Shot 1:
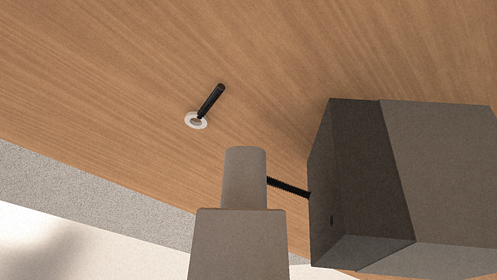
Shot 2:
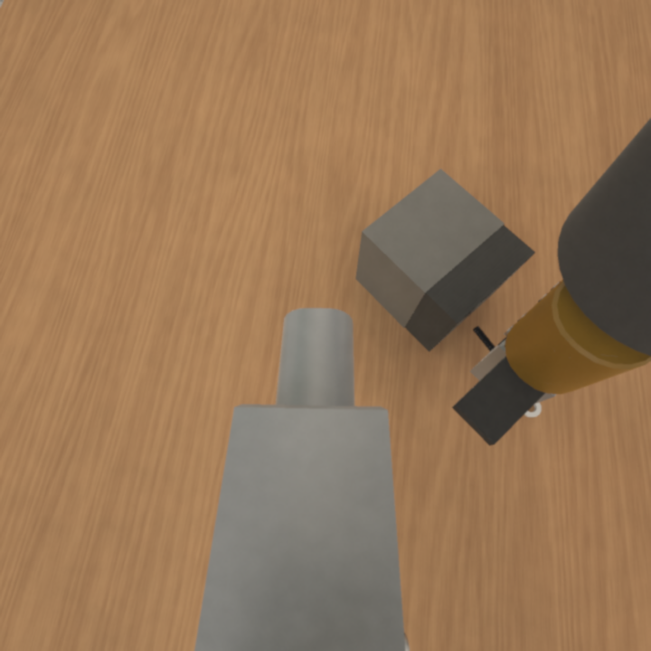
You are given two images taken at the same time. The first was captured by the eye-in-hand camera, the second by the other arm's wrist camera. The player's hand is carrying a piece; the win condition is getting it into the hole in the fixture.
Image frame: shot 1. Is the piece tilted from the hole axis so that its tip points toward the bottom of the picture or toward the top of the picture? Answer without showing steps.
Down

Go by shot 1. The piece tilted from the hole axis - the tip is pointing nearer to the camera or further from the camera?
Nearer

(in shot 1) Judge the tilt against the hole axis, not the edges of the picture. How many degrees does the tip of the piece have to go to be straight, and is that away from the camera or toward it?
8°, away from the camera

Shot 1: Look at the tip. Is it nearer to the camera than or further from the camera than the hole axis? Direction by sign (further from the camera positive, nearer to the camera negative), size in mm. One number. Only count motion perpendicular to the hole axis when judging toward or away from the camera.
3.5

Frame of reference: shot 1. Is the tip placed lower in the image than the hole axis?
No
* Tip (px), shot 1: (309, 196)
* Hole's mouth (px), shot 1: (331, 220)
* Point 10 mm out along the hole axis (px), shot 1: (305, 218)
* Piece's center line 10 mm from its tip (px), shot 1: (286, 187)
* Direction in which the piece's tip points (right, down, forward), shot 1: [0.92, 0.31, -0.24]
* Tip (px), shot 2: (475, 328)
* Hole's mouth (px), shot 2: (470, 312)
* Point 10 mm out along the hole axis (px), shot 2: (485, 326)
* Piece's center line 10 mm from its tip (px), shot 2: (487, 342)
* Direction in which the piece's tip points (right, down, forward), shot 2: [-0.64, -0.76, -0.07]
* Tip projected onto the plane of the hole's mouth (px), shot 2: (465, 317)
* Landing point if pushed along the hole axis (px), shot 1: (329, 197)

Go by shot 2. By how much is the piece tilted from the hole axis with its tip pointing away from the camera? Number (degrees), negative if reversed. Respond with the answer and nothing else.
-17

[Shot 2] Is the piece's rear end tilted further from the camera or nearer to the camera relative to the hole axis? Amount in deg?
Further, 17 degrees
